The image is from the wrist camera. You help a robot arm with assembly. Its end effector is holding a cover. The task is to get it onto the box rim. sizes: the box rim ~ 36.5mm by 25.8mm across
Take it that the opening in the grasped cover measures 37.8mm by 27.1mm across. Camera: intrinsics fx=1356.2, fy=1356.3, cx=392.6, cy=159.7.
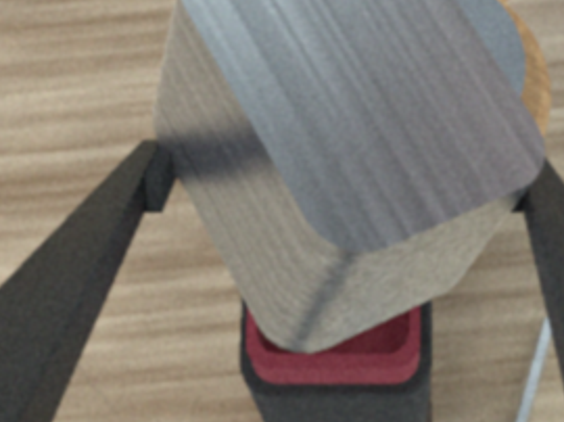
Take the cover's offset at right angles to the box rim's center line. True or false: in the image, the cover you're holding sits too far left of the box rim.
True

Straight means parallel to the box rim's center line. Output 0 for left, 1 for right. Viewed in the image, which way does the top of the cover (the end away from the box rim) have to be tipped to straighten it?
0

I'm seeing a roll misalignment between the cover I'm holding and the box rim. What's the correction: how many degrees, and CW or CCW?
30° CW

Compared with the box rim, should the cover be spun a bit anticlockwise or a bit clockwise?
clockwise

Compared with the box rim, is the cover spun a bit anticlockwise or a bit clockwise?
anticlockwise

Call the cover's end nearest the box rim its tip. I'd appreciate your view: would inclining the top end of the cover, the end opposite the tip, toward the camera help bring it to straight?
Yes

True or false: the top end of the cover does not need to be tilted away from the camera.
True

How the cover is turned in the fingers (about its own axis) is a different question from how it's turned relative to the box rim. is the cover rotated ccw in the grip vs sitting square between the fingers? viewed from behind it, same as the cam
yes

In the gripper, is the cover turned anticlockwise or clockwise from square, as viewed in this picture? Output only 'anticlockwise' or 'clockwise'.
anticlockwise
